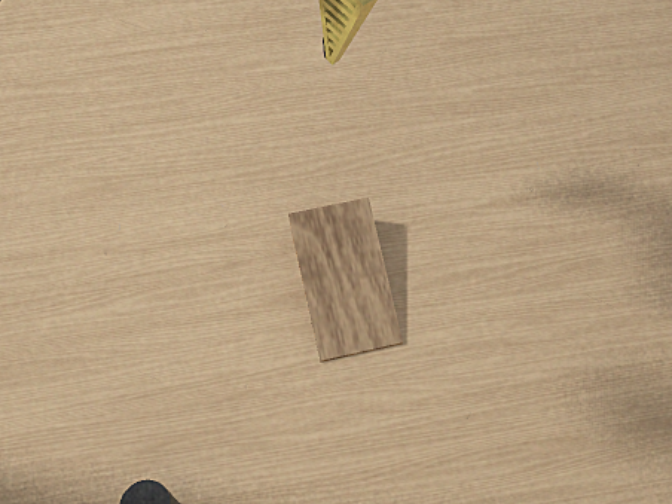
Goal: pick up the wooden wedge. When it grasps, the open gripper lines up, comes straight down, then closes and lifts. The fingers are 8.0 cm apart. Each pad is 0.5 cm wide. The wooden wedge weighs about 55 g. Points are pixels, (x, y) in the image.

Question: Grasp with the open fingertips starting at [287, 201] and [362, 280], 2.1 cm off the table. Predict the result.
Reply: It slips out of the fingers as they lift.
